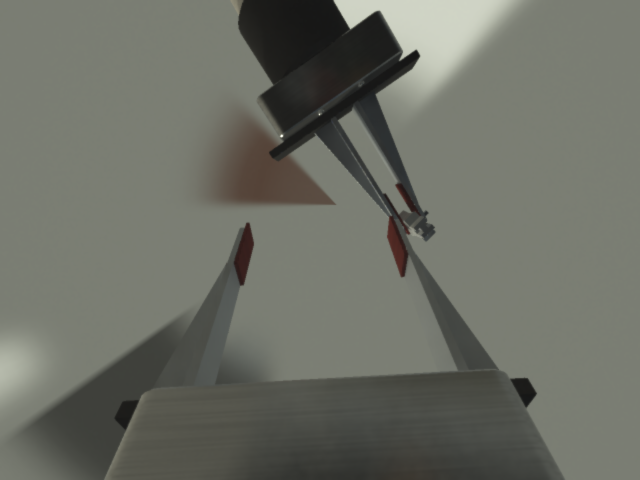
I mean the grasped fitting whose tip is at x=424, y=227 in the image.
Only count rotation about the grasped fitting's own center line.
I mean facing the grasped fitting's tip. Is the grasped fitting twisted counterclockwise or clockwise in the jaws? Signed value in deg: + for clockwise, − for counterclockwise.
-13
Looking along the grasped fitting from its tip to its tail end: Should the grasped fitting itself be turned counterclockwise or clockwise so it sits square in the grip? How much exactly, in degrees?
13° clockwise
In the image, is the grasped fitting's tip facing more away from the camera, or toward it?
Toward
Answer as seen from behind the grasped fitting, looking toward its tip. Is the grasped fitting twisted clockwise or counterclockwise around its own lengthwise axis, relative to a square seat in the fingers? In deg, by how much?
13° clockwise
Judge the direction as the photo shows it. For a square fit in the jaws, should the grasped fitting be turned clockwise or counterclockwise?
Clockwise
